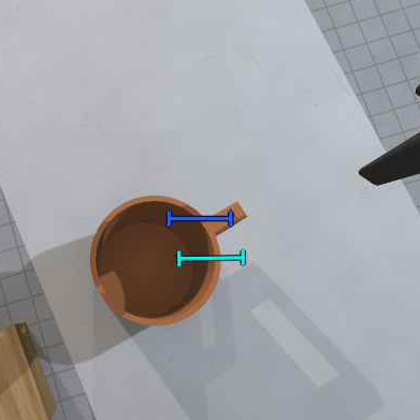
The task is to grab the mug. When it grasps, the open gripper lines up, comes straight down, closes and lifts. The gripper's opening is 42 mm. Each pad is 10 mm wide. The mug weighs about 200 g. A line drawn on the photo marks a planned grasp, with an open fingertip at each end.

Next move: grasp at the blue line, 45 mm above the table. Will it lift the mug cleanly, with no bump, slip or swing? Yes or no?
No
